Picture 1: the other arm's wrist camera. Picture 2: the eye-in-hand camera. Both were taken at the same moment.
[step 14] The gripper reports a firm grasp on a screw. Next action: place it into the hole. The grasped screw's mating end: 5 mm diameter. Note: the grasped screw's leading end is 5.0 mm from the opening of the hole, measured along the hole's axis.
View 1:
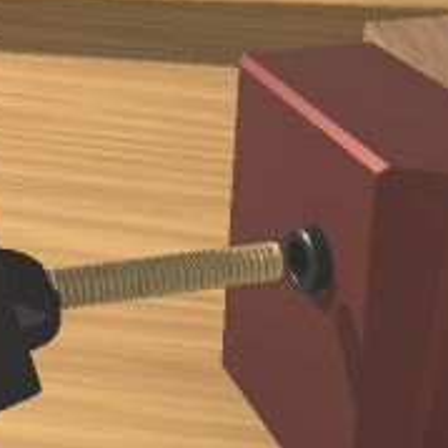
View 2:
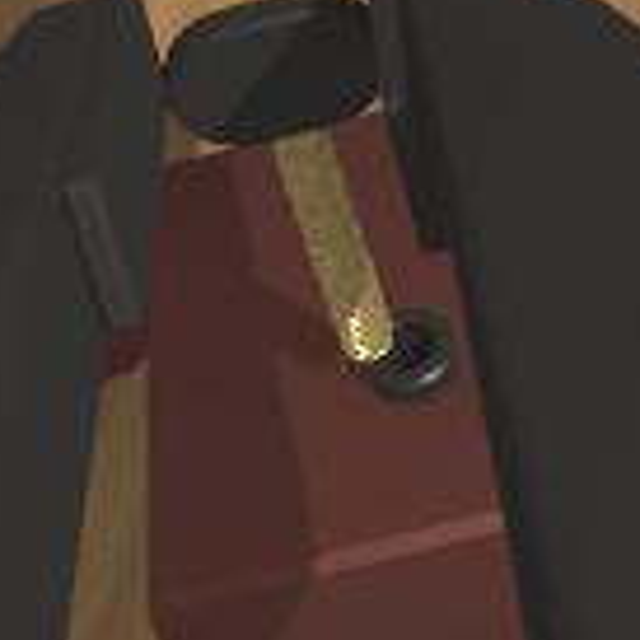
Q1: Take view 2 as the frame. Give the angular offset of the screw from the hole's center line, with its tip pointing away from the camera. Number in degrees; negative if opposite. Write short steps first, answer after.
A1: Tip at [368, 339]
30 mm back along its center line: [290, 109]
If it were straight, that would be at [287, 97]
The difference has a component of 11.5 px toward the camera
At about 8.02 px/mm, that's 11.5 / 8.02 = 1.4 mm
Its rear end leans asin(1.4 / 30) = 3° that way, so its tip points away from the camera
Answer: 3
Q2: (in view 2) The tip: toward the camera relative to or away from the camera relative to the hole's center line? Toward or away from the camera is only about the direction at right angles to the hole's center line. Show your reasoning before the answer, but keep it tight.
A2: View 2: tip at [368, 339], hole at [407, 344]
View 1: tip at [274, 260], hole at [297, 261]
Let g be the gap along the axis, d the offset away from view 2's camera, and s the offset to the right in view 2
s ≈ -3.3 mm
In view 2 it looks 1.5 mm out along the axis: 0.66 g + 0.75 d + 0.01 s = 1.5
In view 1 it looks -0.6 mm across the axis (down is positive): 0.89 d - 0.45 s = -0.6
Solving: g = 5.0 mm, d = -2.3 mm
Answer: toward
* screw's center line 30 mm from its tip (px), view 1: [35, 292]
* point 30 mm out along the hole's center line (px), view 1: [72, 303]
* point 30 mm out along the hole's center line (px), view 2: [332, 110]
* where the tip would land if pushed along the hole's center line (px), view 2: [380, 376]
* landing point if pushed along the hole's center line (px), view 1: [310, 254]
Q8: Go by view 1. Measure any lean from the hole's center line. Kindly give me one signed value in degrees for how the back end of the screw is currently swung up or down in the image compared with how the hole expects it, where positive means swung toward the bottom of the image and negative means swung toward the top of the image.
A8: -2°
